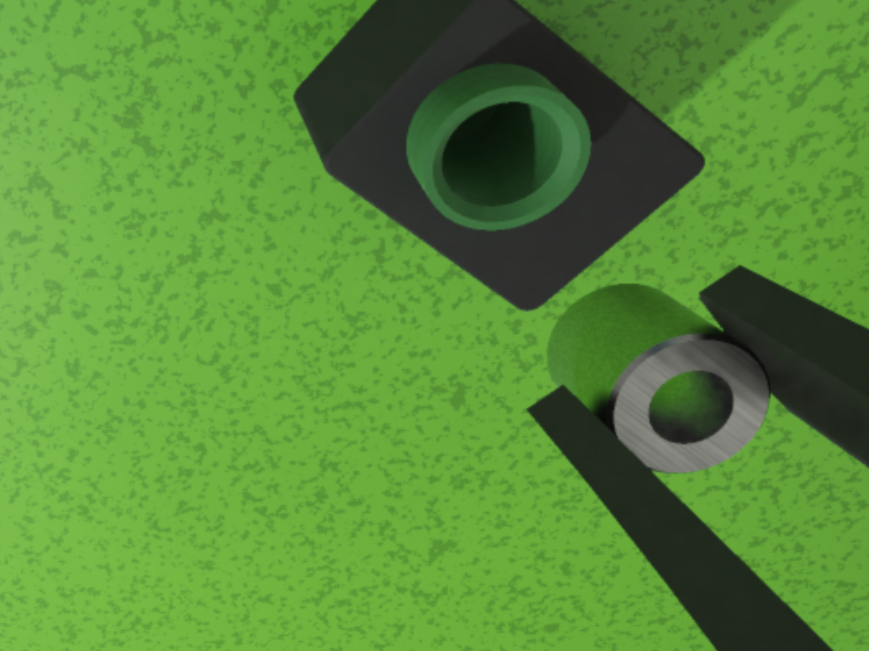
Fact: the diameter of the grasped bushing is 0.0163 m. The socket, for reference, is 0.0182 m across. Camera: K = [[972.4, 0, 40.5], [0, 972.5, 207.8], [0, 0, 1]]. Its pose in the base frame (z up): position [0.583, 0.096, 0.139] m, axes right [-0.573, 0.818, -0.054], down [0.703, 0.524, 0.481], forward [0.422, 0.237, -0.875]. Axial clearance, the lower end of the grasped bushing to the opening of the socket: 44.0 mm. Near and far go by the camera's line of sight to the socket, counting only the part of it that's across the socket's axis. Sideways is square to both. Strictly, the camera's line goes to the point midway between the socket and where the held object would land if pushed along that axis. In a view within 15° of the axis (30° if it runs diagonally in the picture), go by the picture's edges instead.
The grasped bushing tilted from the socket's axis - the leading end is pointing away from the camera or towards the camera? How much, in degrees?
8° away
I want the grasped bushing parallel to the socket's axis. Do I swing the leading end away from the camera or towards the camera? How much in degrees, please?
8° towards
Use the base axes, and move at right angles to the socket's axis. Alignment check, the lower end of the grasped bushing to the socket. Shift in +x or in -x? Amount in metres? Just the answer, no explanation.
0.004 m -x
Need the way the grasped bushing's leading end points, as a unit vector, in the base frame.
[0.17, 0.11, -0.98]
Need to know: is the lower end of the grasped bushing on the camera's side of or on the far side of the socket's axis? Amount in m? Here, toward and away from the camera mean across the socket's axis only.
0.001 m to the far side
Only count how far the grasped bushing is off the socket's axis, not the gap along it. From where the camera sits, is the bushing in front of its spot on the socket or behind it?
behind
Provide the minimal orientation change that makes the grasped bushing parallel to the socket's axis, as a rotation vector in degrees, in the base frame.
[-6, 10, 0]
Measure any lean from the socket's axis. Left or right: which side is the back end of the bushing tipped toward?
Right
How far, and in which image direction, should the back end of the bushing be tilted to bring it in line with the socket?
8° to the left
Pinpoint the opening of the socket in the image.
(505, 160)
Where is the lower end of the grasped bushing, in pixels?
(617, 348)
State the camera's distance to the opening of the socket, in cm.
16.8 cm
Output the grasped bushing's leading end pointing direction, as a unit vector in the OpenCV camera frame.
[0.04, -0.29, 0.96]
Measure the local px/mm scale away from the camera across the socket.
5.5
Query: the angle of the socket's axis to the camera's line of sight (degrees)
34
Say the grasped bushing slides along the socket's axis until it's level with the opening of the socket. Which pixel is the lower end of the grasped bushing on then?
(487, 177)
